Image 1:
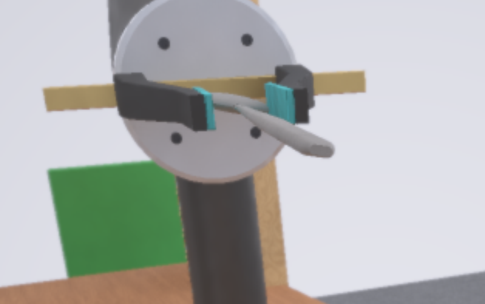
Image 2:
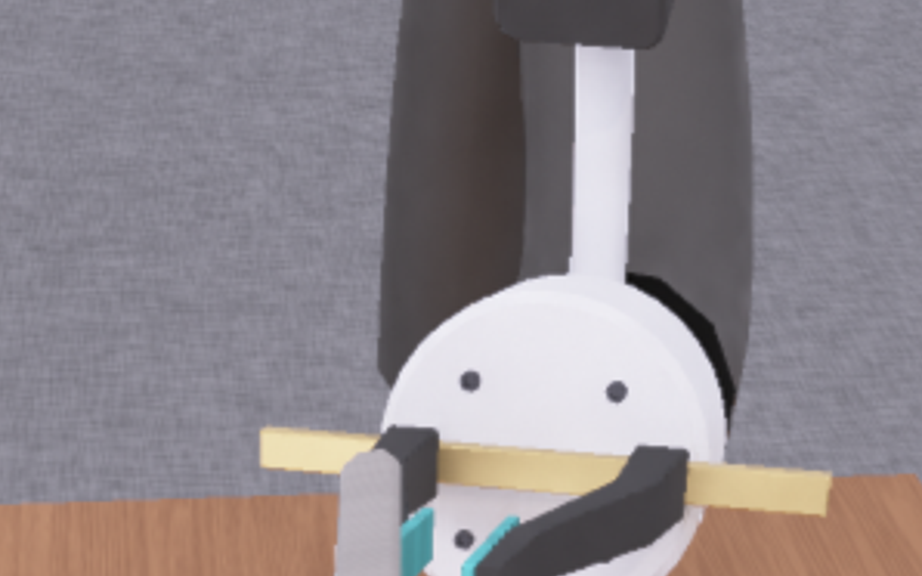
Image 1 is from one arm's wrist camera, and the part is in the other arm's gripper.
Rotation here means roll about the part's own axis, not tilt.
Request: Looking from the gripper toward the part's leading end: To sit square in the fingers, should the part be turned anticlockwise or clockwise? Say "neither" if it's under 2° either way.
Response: Clockwise
